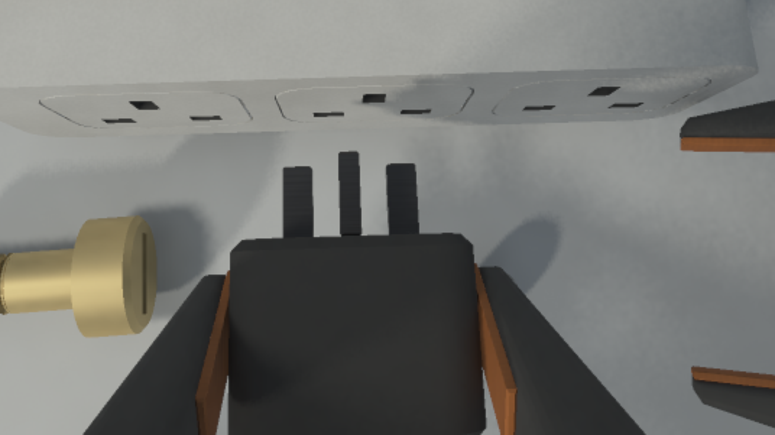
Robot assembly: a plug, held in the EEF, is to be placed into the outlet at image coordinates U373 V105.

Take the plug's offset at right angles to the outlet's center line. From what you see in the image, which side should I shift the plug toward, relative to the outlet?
The right
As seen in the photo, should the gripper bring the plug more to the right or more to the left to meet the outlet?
It should bring it more to the right.
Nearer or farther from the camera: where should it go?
farther
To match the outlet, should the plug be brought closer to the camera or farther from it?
Farther
